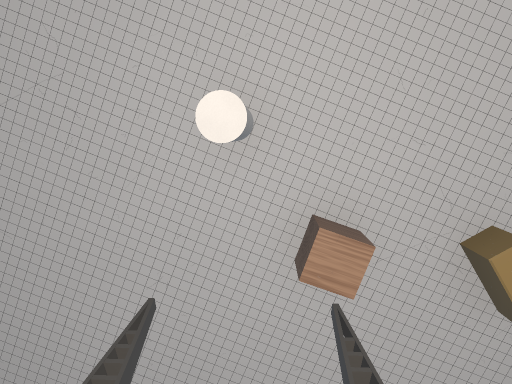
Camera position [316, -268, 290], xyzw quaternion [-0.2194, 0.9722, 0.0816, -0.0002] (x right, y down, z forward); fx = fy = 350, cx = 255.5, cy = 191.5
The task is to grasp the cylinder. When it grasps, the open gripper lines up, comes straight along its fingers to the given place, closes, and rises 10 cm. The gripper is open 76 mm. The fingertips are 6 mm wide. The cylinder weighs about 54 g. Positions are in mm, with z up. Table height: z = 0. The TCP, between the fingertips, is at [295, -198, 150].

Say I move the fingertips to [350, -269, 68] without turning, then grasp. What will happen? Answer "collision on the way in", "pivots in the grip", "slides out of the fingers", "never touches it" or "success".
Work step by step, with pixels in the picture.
Open fingertips: [159, 109] and [281, 111]
Their height above the table: 68 mm
Way in: clear.
The fingers overlap it by 20 mm from their tips.
Width at the pads: 29 mm
Once gripped, the pads press on it head-on.
Weight: about 54 g
Center of mass: [229, 120]
The pads can hold that.
Answer: success

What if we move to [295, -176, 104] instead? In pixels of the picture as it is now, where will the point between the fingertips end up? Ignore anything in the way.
[232, 299]

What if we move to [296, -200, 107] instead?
[248, 263]

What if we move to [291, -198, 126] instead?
[252, 286]

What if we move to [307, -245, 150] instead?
[264, 196]

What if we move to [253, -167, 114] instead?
[293, 353]

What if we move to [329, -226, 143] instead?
[200, 210]

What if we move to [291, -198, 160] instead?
[251, 322]

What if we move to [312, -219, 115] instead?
[234, 225]
